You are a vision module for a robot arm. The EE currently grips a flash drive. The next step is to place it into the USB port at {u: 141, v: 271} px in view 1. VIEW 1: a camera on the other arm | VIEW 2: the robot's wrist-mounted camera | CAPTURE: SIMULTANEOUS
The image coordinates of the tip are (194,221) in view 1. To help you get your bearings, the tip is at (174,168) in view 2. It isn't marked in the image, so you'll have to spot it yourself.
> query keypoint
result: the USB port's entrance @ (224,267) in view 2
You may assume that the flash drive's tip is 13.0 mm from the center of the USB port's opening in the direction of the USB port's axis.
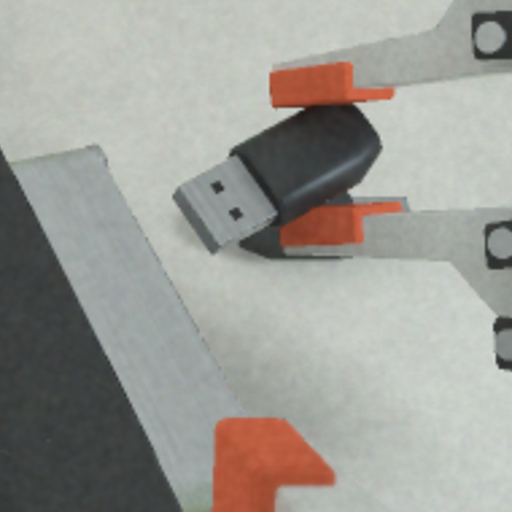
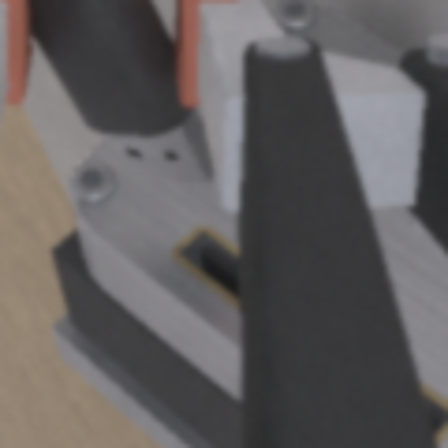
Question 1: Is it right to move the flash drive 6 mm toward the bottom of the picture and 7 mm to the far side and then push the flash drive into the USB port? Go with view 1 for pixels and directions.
Not yet. That move goes the wrong way. Tilt the flash drive's rear end 16° toward the bottom of the picture and 3° to the near side, pivoting on its tip. Twist it 24° clockwise, as seen from its rear end. Shift the flash drive 6 mm toward the bottom of the picture and 7 mm to the near side. Then slide it straight in.
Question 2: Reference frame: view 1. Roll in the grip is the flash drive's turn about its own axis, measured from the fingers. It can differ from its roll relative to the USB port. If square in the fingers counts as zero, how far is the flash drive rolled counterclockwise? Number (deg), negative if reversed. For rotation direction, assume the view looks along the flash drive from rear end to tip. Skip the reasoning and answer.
-24
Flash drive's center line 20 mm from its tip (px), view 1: (293,167)
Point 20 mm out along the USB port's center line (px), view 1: (259,246)
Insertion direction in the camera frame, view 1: [-0.96, 0.20, -0.17]
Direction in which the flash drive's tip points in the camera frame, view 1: [-0.86, 0.45, -0.23]
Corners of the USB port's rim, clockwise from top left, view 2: (177,253), (203,230), (272,282), (246,306)
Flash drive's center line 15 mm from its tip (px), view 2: (131,91)
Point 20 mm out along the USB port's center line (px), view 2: (218,179)
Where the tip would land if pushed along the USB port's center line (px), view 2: (181,225)
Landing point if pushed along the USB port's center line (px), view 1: (118,237)
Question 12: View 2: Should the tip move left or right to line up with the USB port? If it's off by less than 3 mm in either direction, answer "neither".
Right
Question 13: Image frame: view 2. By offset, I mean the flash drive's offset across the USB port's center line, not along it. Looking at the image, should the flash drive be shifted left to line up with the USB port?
No
